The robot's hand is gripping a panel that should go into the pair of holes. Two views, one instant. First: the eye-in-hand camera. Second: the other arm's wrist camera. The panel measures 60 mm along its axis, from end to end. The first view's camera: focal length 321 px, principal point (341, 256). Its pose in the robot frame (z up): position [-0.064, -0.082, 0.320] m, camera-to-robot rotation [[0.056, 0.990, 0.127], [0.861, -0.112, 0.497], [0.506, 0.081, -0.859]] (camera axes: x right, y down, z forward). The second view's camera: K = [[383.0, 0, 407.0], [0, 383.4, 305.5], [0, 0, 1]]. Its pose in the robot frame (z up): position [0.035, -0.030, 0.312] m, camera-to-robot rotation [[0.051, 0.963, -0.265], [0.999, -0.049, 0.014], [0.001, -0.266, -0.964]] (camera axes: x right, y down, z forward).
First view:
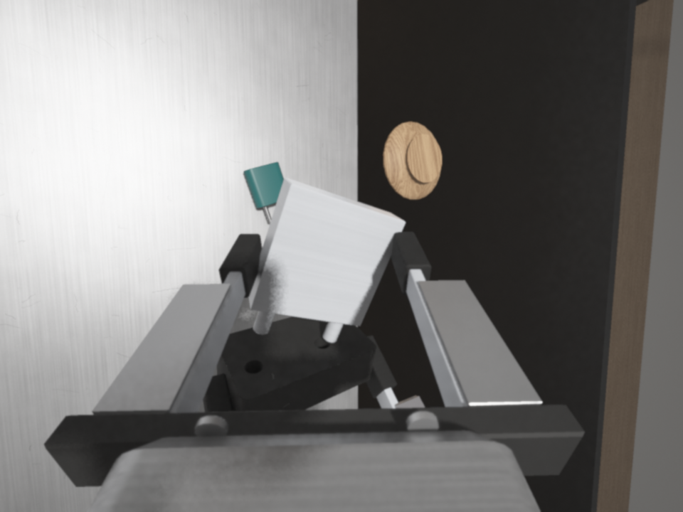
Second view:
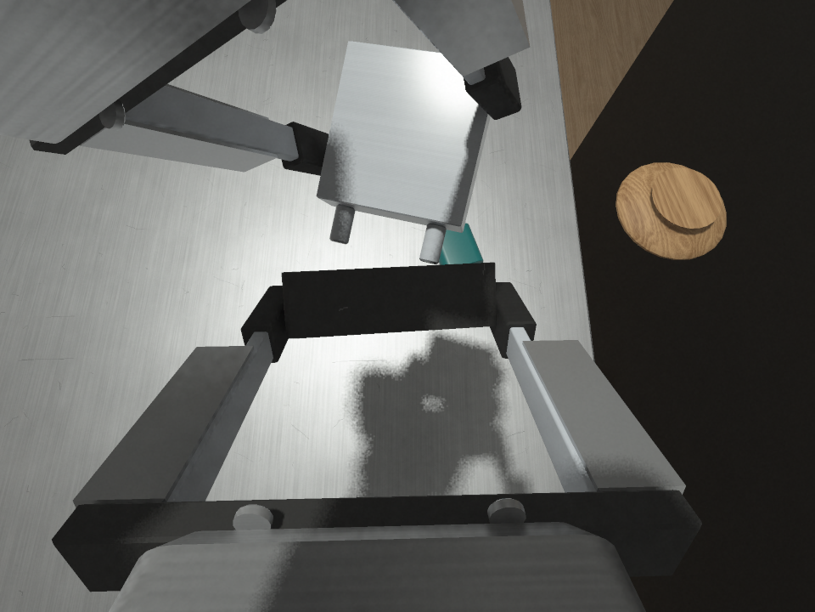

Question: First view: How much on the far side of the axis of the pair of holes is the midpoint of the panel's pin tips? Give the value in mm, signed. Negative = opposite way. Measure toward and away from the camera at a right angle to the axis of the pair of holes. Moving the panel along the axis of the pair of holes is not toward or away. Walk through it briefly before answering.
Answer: The first view: tip at (296, 335), pair of holes at (290, 354)
The second view: tip at (382, 252), pair of holes at (368, 268)
Let g be the gap along the axis, d the offset away from the first view's camera, and s the offset to the right in the first view
s ≈ 1.9 mm
In the first view it looks 7.8 mm out along the axis: 0.74 g + 0.68 d - 0.01 s = 7.8
In the second view it looks 5.0 mm out along the axis: 1.0 g - 0.01 d + 0.01 s = 5.0
Solving: g = 5.0 mm, d = 6.0 mm
Answer: 6.0
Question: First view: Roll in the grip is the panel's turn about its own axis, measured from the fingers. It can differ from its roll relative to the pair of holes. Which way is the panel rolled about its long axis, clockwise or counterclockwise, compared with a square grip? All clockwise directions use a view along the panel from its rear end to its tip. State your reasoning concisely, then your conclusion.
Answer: Across its tip, its midline runs from (252, 329) to (335, 339)
Square in the fingers, that would run from (254, 321) to (337, 347)
So it's rolled about 19° counterclockwise
Answer: counterclockwise
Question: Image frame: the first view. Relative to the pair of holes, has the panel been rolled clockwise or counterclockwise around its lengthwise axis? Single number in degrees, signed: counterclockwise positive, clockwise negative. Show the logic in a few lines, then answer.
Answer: Across its tip, its midline runs from (252, 329) to (335, 339)
Matched to the pair of holes, that would run from (255, 337) to (330, 332)
So it's rolled about 16° clockwise
Answer: -16
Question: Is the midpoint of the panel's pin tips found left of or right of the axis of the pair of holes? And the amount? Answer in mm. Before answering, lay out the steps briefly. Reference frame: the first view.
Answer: Tip at (296, 335), pair of holes at (290, 354)
Gap along the axis ≈ 5.0 mm
Pushed straight in, it lands at (295, 344)
Its miss has a component of 4.6 px right
Scale that way ≈ 2.41 px/mm
Offset = 4.6 / 2.41 = 1.9 mm
Answer: right, 1.9 mm
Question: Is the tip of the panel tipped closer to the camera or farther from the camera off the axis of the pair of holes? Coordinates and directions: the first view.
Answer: closer
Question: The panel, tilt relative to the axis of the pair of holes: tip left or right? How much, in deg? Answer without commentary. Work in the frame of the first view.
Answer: left, 14°
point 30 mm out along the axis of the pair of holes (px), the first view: (295, 292)
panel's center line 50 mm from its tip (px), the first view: (337, 225)
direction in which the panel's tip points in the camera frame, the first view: [-0.35, 0.90, 0.27]
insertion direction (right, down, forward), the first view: [-0.13, 0.90, 0.42]
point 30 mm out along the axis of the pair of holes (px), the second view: (363, 169)
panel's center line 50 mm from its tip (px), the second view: (417, 95)
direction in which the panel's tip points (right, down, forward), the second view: [-0.22, 0.97, 0.08]
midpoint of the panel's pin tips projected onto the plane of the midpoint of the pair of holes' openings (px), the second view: (383, 268)
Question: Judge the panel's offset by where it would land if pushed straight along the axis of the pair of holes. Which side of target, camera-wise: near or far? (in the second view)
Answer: Far.
